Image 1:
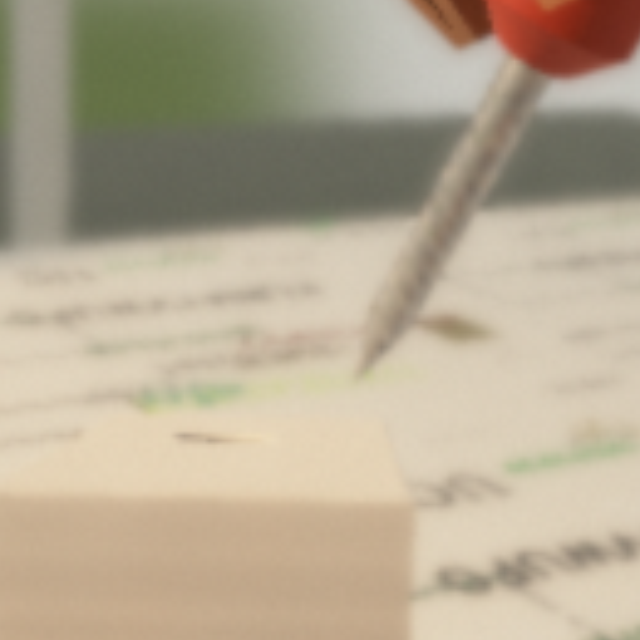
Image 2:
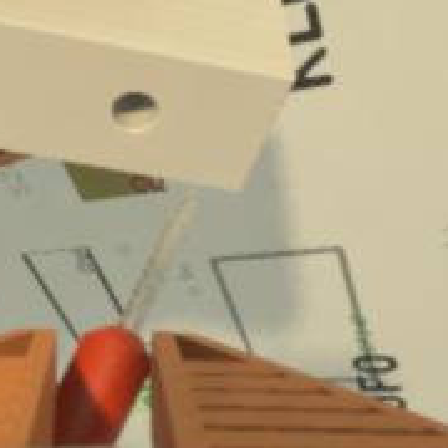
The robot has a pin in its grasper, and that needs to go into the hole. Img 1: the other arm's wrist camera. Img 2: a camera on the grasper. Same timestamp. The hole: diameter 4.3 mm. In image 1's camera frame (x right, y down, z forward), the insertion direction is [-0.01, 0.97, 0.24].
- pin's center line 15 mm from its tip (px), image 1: [517, 88]

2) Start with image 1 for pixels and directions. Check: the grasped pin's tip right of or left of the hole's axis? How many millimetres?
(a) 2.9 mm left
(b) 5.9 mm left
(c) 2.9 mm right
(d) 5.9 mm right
d

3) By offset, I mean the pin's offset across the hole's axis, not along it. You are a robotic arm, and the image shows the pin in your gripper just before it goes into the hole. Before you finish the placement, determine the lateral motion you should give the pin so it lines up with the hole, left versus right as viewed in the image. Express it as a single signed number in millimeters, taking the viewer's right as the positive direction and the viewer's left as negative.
-5.9 mm
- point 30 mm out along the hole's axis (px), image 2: [136, 383]
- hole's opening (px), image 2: [134, 112]
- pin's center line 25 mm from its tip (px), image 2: [86, 416]

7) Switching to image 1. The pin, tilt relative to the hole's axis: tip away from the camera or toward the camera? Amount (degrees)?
away, 21.9°

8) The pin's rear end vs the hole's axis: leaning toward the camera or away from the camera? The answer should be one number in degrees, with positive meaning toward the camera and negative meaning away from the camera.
+21.9
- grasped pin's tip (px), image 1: [355, 379]
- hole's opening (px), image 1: [225, 437]
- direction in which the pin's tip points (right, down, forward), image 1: [-0.41, 0.73, 0.55]
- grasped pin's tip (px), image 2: [197, 187]

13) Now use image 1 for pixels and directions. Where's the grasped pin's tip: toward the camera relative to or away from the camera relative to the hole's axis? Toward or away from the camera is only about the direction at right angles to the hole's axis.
away

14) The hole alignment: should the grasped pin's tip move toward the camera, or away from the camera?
toward
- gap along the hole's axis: 2.2 mm
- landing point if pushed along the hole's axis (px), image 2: [196, 172]
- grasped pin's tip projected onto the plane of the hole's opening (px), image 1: [353, 425]

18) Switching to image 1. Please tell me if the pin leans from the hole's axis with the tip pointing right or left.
left

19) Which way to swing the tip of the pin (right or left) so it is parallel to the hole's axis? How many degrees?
right, 24.8°
